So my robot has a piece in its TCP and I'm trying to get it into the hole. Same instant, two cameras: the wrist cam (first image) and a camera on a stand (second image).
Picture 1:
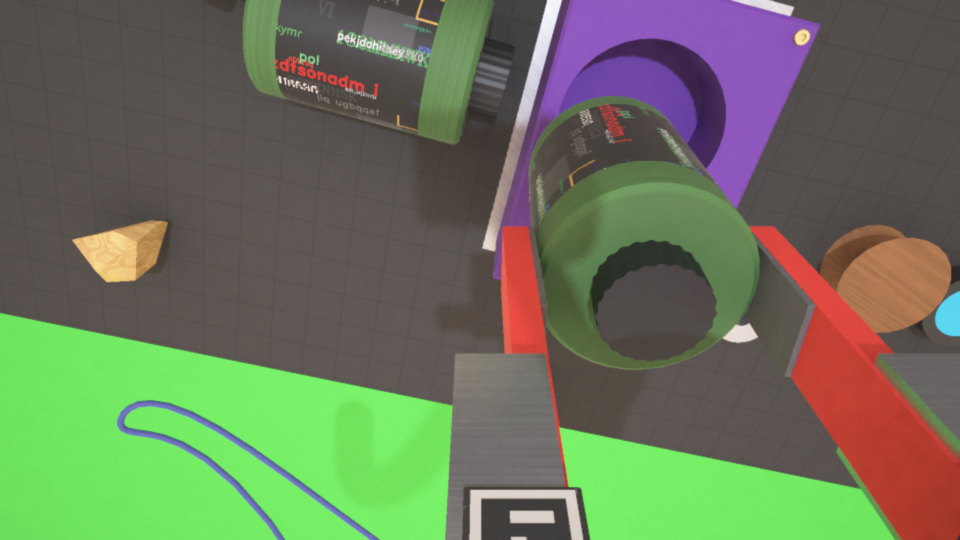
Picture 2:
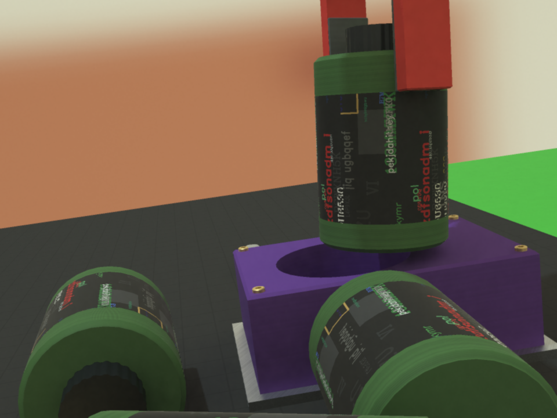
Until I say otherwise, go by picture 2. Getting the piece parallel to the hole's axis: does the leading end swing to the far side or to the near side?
far side

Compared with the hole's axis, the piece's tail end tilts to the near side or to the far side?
far side

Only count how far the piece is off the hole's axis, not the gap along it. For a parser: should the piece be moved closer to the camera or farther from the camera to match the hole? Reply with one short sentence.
It should be moved farther from the camera.

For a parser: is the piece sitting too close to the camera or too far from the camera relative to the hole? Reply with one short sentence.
It is too close to the camera.

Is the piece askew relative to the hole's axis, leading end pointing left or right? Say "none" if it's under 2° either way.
left

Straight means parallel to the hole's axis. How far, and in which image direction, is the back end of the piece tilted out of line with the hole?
4° to the right

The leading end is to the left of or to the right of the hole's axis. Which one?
right

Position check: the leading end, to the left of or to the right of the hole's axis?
right
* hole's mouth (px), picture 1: (640, 127)
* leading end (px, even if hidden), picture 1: (604, 171)
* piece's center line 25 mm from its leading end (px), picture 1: (614, 197)
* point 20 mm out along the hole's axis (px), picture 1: (650, 139)
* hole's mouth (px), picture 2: (342, 257)
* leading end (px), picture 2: (383, 240)
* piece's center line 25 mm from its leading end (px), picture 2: (382, 186)
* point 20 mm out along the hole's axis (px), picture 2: (338, 215)
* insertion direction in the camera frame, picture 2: [0.12, 0.98, 0.18]
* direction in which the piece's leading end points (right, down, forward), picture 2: [0.04, 0.99, 0.14]
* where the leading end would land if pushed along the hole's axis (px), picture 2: (384, 255)
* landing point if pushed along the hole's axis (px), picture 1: (602, 165)

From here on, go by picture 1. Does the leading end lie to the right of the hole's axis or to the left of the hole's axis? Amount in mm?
left, 13.0 mm

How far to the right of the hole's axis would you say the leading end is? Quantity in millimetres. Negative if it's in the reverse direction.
-13.0
